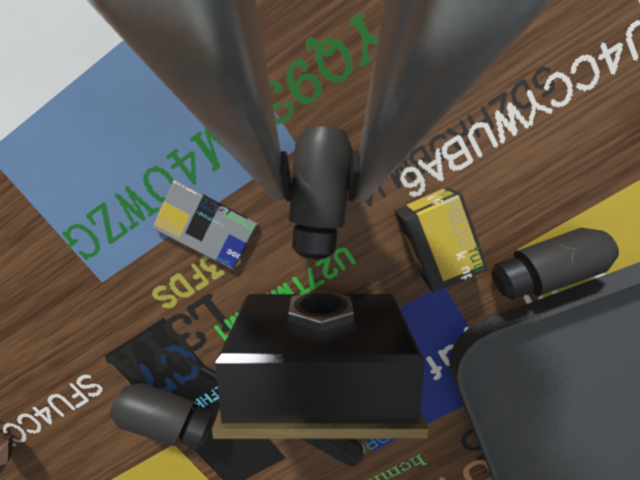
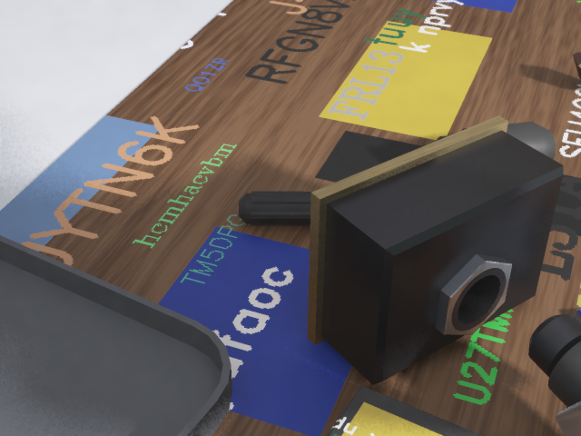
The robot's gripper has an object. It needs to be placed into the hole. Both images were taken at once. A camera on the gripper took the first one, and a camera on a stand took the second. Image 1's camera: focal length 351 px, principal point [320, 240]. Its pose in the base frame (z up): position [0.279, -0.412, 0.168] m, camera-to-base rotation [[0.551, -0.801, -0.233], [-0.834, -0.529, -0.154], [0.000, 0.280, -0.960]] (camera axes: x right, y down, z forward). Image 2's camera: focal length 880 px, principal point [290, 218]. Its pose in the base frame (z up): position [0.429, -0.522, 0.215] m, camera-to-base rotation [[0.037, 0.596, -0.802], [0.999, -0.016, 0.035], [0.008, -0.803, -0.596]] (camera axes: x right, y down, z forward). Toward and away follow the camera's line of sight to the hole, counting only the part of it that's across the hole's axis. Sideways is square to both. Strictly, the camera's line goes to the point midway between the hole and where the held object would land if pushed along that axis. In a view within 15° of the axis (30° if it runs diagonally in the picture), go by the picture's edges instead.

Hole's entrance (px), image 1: [320, 304]
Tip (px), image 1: [313, 255]
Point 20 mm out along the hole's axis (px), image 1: [321, 262]
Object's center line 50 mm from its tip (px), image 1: [325, 132]
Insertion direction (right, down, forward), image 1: [0.00, 0.96, 0.28]
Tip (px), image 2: [546, 331]
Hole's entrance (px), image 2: [479, 299]
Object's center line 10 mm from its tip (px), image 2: [569, 353]
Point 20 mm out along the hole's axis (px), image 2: [525, 335]
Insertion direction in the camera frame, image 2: [-0.58, -0.49, 0.65]
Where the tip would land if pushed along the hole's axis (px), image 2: [487, 287]
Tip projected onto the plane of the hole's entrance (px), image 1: [313, 307]
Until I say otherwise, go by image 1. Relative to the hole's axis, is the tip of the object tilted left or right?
Left
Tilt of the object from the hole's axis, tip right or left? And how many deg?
Left, 6.0°
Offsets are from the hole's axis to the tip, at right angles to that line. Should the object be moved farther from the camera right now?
Yes
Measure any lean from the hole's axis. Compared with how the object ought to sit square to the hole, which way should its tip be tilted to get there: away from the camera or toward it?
Away from the camera
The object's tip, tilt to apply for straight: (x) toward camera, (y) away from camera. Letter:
y
